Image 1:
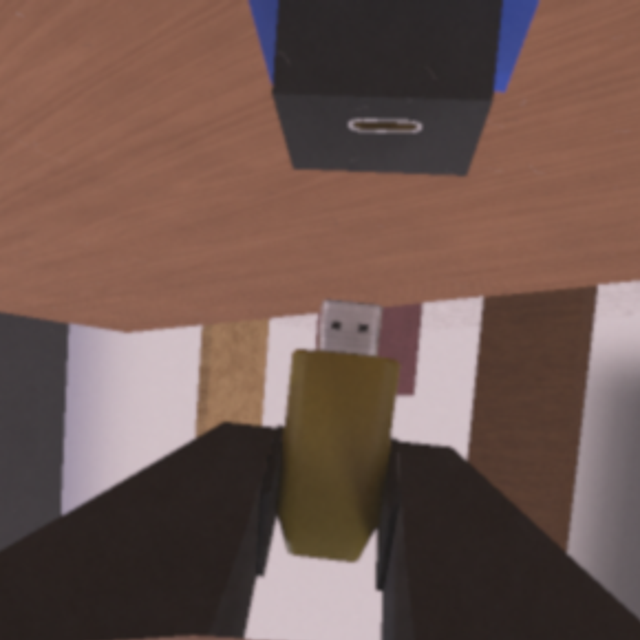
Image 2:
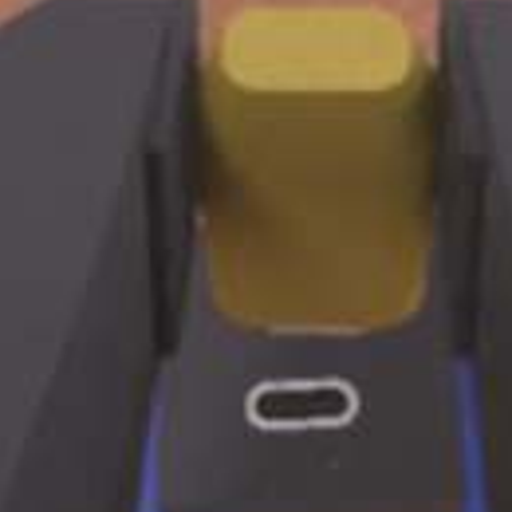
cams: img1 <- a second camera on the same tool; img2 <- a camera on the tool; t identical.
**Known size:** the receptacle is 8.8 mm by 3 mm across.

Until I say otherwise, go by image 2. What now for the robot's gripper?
Swing the grasped plug's back end 2.5 degrees to the left and 2.7 degrees toward the viewer, pivoting on its leading end. Turn it 2.5 degrees anticlockwise, as seen from its back end. Shift the grasped plug 2.2 mm to the left and 1.5 mm away from the viewer. Then slide it straight in.
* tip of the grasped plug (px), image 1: (352,302)
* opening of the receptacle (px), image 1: (384,125)
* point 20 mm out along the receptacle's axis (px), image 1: (371,278)
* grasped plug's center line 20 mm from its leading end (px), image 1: (335,449)
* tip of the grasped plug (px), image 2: (317,319)
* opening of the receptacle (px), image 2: (301,404)
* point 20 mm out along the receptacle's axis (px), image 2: (289,321)
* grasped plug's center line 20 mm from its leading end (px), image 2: (317,186)
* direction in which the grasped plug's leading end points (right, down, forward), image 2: [0.01, 0.61, 0.79]
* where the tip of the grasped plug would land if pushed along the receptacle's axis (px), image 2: (328,417)
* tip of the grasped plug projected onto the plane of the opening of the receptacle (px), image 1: (367,121)
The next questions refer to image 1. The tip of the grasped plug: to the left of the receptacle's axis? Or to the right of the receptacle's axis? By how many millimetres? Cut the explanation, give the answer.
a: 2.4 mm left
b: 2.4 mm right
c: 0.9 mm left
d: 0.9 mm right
a
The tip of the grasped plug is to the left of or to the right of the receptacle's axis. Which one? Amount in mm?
2.4 mm left
